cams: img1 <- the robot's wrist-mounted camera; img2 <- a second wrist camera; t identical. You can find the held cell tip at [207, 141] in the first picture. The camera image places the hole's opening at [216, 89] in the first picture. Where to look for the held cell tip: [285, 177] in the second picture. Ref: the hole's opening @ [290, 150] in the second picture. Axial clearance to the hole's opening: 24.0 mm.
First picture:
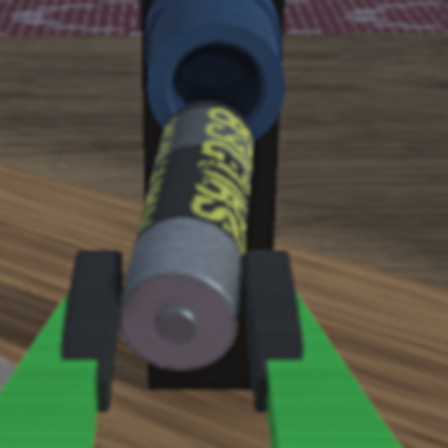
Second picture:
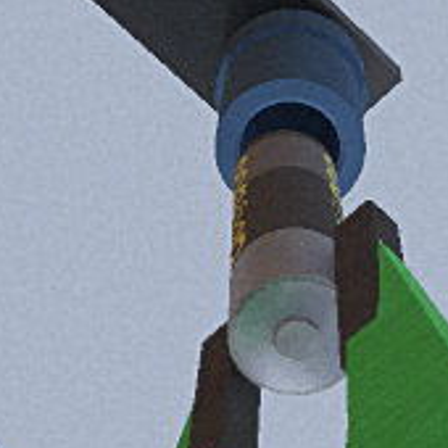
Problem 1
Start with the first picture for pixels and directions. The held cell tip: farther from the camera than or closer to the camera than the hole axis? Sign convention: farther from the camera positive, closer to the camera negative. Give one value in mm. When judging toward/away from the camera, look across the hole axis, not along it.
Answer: 3.6
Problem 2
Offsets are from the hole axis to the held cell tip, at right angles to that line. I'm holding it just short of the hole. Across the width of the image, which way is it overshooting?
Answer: To the left.
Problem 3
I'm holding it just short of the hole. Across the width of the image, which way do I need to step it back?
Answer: To the right.
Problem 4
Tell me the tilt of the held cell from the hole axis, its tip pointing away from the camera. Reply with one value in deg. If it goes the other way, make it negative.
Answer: -2
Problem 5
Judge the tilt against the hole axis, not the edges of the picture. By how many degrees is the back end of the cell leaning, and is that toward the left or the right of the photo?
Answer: 6°, toward the left.
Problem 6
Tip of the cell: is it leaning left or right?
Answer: Right.
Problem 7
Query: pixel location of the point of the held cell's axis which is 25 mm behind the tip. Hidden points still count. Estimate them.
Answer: [198, 194]
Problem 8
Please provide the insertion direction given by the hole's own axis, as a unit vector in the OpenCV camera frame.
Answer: [0.00, -0.44, 0.90]
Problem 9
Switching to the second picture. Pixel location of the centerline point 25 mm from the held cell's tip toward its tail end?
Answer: [288, 223]
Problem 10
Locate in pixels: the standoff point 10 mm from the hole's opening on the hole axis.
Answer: [289, 168]
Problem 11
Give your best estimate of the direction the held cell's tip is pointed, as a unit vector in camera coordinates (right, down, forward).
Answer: [-0.04, -0.35, 0.94]
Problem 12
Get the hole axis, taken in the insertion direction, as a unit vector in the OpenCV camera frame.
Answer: [0.00, -0.44, 0.90]
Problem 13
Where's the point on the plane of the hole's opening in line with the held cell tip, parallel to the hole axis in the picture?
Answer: [286, 131]
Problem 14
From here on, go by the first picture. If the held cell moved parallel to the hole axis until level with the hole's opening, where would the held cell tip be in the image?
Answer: [206, 103]
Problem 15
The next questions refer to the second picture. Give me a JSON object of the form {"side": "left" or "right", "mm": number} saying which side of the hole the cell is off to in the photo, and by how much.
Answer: {"side": "left", "mm": 1.0}
